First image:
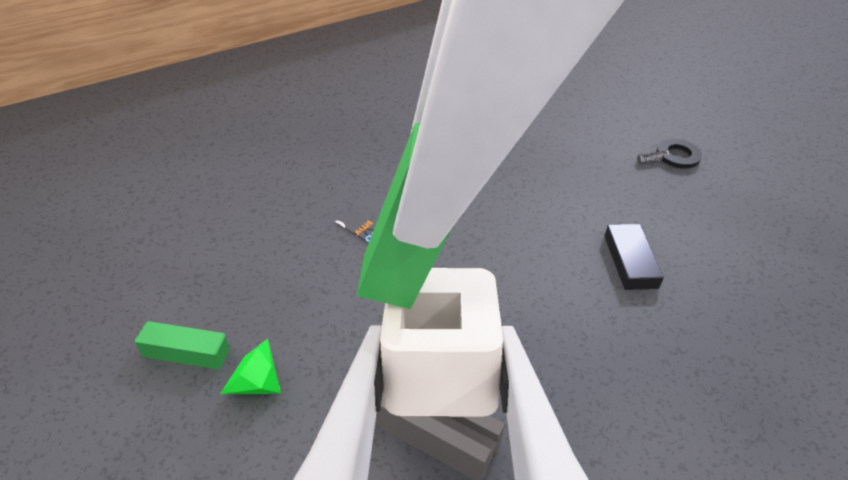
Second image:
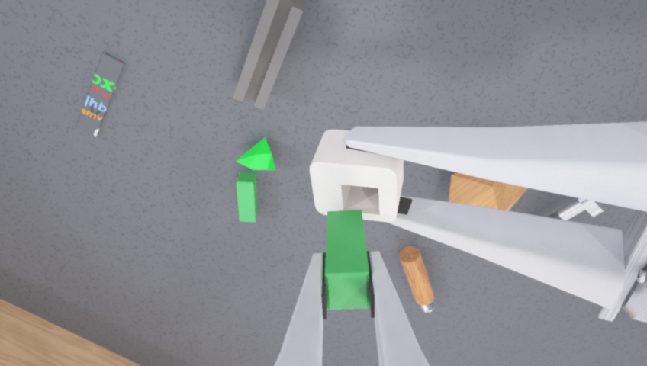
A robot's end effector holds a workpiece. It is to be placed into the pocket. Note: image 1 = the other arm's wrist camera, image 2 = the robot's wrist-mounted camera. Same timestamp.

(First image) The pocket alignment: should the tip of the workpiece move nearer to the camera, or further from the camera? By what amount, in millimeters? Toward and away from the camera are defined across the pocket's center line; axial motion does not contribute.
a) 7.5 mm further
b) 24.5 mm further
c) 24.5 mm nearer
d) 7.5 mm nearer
d

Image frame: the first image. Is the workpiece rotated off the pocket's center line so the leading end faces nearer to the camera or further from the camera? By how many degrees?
Further, 16°

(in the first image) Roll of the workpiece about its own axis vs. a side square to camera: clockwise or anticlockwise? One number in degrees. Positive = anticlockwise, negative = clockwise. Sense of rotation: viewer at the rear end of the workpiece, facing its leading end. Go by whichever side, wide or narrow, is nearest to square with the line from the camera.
+12

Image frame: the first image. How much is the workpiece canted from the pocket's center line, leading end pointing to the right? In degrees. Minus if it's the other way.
-18

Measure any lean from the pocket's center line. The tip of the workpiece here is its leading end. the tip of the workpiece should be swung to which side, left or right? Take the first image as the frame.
right
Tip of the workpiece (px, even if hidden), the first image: (385,283)
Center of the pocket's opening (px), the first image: (431,310)
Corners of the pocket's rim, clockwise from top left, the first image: (403,292), (460,292), (462,329), (400,329)
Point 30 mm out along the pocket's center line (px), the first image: (430,211)
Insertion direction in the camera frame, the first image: [0.01, 0.86, 0.51]
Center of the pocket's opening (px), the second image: (360,199)
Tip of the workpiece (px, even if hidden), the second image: (345,224)
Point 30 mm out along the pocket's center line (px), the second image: (345,255)
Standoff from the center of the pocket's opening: 3.8 mm
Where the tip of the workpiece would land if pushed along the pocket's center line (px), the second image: (346,218)
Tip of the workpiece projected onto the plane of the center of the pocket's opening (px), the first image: (386,294)

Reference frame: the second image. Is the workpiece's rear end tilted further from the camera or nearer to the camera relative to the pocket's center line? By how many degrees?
Nearer, 23°

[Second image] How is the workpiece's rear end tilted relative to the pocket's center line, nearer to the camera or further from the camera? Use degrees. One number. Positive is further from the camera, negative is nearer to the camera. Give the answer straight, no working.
-23
